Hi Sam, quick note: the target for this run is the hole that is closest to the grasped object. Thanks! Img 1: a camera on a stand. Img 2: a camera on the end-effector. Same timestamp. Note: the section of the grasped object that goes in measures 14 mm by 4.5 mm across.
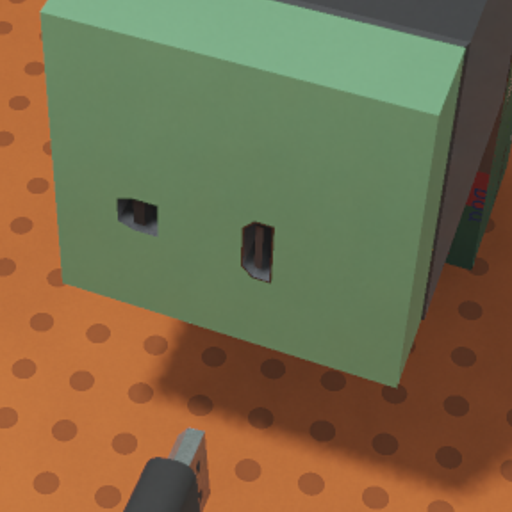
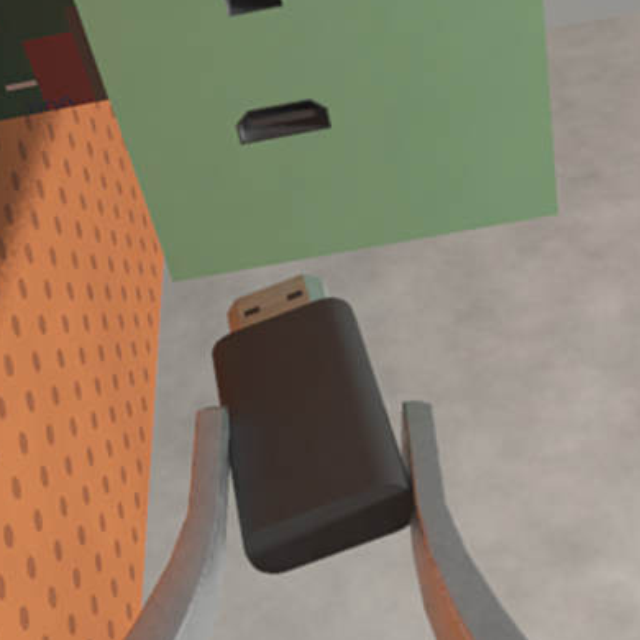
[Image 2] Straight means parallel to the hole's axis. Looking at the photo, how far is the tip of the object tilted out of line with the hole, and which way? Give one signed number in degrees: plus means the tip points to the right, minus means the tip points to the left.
-9°

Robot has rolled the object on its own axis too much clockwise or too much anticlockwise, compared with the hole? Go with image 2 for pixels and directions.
anticlockwise

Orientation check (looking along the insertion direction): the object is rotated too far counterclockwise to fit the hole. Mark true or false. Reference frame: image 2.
True

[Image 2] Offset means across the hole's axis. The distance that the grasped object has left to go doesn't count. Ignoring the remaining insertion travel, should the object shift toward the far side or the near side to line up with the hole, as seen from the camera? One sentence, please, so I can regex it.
It should shift toward the near side.

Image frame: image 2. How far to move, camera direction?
5 mm toward the camera.

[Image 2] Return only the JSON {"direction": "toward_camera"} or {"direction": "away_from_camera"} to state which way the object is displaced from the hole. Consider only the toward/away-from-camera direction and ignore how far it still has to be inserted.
{"direction": "away_from_camera"}

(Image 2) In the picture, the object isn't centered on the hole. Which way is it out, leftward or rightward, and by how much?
Leftward, 1 mm

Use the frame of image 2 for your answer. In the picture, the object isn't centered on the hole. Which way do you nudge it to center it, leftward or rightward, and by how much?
Rightward, 1 mm
